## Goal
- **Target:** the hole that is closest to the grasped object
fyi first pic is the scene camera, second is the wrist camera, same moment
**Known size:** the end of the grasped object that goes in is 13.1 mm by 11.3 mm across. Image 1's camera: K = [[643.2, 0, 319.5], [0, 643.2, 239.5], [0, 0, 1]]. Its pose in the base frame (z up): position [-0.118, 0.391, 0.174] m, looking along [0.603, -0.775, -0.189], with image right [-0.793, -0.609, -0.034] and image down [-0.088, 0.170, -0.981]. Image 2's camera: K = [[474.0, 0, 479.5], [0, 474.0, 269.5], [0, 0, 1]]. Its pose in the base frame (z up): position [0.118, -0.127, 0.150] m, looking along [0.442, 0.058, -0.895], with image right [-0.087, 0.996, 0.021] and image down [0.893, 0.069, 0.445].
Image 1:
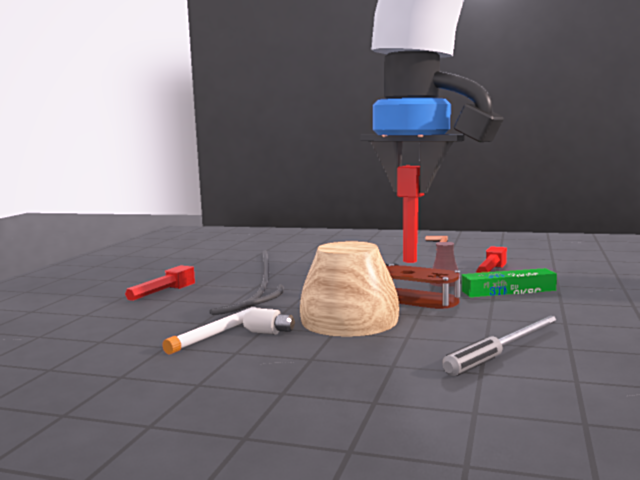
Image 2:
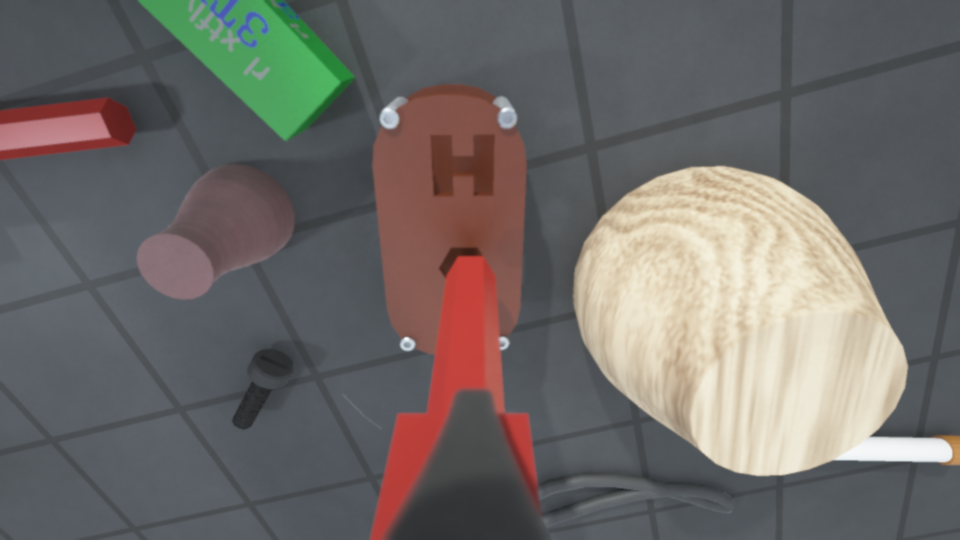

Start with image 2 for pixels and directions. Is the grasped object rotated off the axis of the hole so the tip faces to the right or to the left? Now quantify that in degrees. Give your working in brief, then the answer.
Tip at [471, 275]
30 mm back along its center line: [468, 339]
If it were straight, that would be at [471, 340]
The difference has a component of 3.1 px to the left
At about 4.76 px/mm, that's 3.1 / 4.76 = 0.7 mm
Its back end leans asin(0.7 / 30) = 1° that way, so its tip points to the right
Answer: right, 1°

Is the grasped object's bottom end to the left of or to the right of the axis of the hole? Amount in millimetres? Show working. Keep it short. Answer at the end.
Tip at [471, 275], hole at [464, 268]
Gap along the axis ≈ 11.0 mm
Pushed straight in, it lands at [470, 258]
Its miss has a component of 6.1 px to the right
Scale that way ≈ 3.46 px/mm
Offset = 6.1 / 3.46 = 1.8 mm
Answer: right, 1.8 mm

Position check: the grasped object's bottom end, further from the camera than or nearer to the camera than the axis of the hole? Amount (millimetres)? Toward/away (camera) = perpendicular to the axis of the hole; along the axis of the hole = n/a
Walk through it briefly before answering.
Image 2: tip at [471, 275], hole at [464, 268]
Image 1: tip at [409, 261], hole at [407, 272]
Let g be the gap along the axis, d the offset away from image 2's camera, and s the offset to the right in image 2
s ≈ 1.8 mm
In image 2 it looks 2.0 mm out along the axis: 0.44 g + 0.9 d - 0.01 s = 2.0
In image 1 it looks 10.0 mm out along the axis: 0.97 g + 0.1 d - 0.22 s = 10.0
Solving: g = 11.0 mm, d = -3.2 mm
Answer: nearer, 3.2 mm
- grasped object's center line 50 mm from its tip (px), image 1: [410, 208]
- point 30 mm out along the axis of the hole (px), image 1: [407, 240]
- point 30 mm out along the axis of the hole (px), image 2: [463, 324]
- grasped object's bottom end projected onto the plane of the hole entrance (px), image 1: [410, 273]
